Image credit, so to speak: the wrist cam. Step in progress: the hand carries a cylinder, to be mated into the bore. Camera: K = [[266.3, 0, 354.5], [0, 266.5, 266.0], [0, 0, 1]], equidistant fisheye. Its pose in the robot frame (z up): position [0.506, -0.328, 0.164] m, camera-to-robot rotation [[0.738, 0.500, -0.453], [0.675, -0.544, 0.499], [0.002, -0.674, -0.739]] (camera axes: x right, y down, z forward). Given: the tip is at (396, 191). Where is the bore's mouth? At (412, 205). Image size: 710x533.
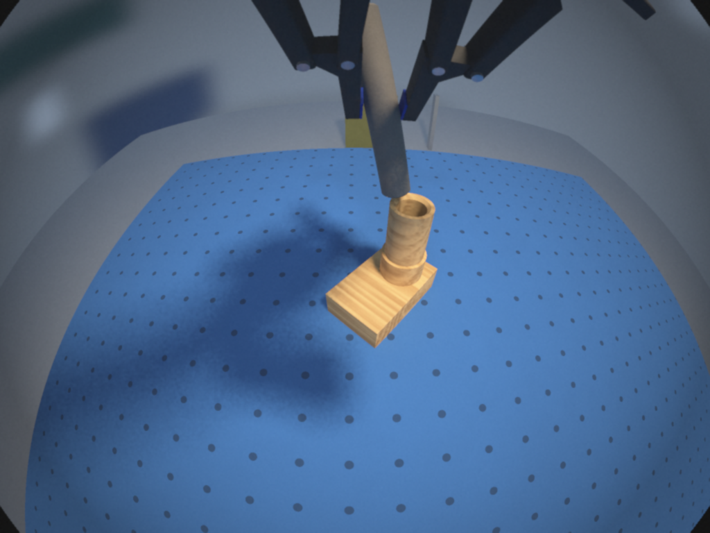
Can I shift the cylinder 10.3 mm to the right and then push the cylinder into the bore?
No. Swing the cylinder's back end 13 degrees to the right, pivoting on its tip. Then make that move, and slide it straight in.
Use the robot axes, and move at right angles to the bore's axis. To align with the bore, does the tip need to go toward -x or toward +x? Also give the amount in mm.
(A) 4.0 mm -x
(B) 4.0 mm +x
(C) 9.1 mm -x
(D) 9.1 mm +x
D
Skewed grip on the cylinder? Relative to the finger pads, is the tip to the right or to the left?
Right
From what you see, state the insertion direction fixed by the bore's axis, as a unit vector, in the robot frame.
[0.00, 0.00, -1.00]
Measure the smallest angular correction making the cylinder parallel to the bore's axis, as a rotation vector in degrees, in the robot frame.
[-5, 12, 0]
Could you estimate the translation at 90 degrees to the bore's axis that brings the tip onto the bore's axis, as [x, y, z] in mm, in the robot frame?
[9.1, 4.8, 0.0]
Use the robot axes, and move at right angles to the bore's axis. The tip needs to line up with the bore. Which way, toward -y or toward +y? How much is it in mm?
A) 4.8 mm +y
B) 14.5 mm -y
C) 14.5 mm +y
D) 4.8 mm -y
A
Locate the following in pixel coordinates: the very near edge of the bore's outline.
(411, 214)
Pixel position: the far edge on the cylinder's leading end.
(397, 185)
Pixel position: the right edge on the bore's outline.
(428, 207)
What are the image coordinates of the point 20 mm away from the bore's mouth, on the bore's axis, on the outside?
(417, 175)
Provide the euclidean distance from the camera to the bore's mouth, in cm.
15.7 cm
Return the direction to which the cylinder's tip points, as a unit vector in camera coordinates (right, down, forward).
[0.21, 0.71, 0.67]
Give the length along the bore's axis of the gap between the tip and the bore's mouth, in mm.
7.2 mm
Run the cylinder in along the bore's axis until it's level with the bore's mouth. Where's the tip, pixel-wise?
(395, 202)
